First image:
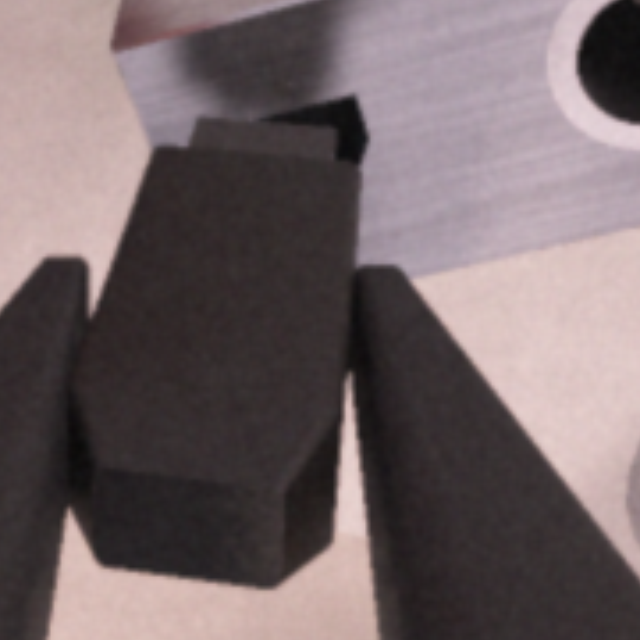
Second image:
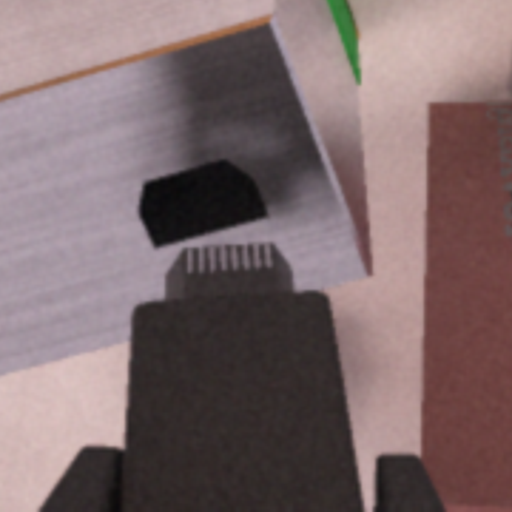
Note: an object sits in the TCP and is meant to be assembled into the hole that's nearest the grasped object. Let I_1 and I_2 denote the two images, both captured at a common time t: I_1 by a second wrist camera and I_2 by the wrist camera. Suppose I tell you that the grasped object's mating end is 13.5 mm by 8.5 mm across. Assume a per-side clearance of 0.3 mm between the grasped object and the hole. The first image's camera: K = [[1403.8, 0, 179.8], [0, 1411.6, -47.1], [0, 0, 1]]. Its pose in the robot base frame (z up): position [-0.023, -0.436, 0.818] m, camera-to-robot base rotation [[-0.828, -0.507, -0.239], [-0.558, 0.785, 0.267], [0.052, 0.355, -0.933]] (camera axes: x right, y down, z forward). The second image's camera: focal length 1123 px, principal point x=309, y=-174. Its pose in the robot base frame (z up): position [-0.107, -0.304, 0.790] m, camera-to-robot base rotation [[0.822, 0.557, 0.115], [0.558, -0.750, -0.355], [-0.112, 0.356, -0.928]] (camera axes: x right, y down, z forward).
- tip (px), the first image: x=265, y=159
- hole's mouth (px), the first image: x=302, y=147
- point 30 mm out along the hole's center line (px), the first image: x=308, y=331
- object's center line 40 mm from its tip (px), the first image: x=205, y=439
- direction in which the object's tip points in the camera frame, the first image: [0.16, -0.37, 0.91]
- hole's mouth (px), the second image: x=198, y=202
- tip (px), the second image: x=228, y=275
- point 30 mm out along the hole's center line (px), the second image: x=167, y=420
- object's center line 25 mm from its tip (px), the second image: x=239, y=482
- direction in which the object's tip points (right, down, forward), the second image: [-0.10, -0.34, 0.94]
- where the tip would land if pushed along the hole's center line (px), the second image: x=233, y=226
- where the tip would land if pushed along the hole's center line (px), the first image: x=265, y=118
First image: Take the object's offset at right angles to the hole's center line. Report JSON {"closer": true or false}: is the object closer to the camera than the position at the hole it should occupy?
{"closer": true}
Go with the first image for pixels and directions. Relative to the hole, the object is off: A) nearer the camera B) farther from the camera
A
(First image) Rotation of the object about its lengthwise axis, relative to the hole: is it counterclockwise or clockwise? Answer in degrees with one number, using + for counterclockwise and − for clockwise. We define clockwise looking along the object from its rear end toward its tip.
-18.9
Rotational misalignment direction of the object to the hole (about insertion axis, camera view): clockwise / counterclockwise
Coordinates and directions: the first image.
clockwise
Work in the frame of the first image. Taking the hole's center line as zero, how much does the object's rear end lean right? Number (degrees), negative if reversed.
-5.7
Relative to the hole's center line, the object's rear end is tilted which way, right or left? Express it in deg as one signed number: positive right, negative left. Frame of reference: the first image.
-5.7
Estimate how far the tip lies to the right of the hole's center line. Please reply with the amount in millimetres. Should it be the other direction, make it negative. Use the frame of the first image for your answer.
-3.8
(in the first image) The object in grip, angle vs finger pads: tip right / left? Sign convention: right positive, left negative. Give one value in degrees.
7.1
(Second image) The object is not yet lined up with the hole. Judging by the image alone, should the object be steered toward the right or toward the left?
Toward the left
